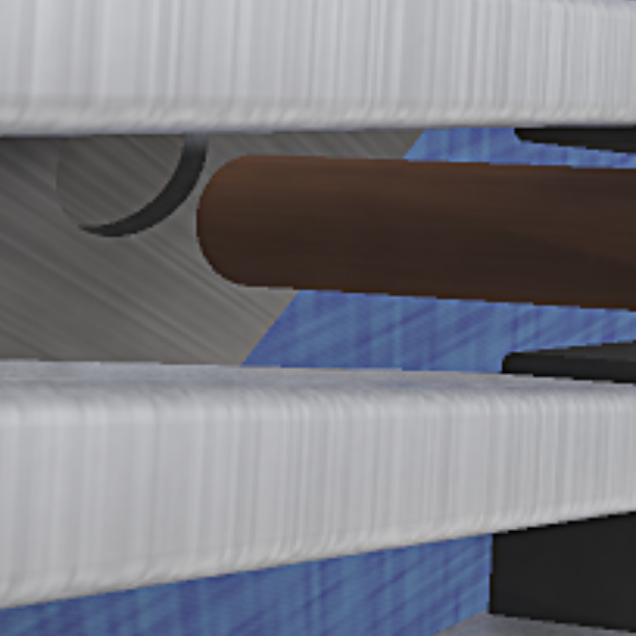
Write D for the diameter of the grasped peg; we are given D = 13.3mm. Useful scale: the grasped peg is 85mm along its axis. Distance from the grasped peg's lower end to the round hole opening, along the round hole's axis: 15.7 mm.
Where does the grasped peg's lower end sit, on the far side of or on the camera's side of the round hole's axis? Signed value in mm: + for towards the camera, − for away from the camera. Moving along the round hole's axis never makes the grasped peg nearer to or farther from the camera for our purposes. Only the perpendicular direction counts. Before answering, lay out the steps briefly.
Leading end at (255, 220), round hole at (135, 164)
Gap along the axis ≈ 15.7 mm
Pushed straight in, it lands at (135, 167)
Its miss has a component of 2.6 px away from the camera
Scale that way ≈ 8.36 px/mm
Offset = 2.6 / 8.36 = 0.3 mm
Final answer: -0.3
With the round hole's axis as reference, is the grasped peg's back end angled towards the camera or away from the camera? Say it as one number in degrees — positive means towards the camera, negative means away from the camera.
+7
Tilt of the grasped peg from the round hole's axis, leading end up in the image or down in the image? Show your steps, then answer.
Leading end at (255, 220)
30 mm back along its center line: (513, 233)
If it were straight, that would be at (499, 327)
The difference has a component of 91.3 px up in the image
At about 10.78 px/mm, that's 91.3 / 10.78 = 8.5 mm
Its back end leans asin(8.5 / 30) = 16° that way, so its leading end points down in the image
Final answer: Down
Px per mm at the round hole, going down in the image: 10.2
